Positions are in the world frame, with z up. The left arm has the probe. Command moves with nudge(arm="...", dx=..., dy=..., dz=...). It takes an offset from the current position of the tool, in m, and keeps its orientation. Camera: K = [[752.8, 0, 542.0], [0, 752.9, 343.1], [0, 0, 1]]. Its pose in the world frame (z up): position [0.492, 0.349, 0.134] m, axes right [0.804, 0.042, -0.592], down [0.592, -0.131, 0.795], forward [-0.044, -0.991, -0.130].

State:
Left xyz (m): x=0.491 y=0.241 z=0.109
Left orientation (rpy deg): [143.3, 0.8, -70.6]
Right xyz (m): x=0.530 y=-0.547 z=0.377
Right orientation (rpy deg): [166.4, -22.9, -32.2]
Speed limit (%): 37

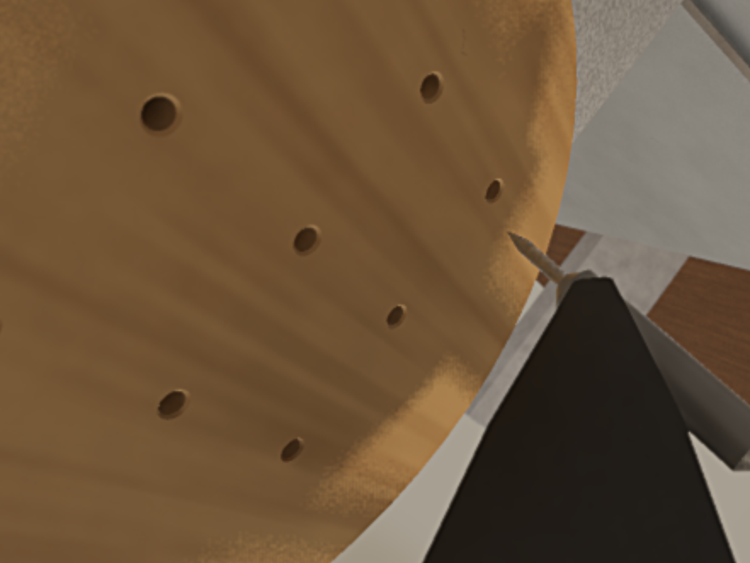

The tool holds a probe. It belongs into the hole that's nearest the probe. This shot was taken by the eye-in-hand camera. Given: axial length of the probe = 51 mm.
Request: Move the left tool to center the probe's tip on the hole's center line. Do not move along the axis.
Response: nudge(arm="left", dx=-0.002, dy=0.005, dz=-0.003)
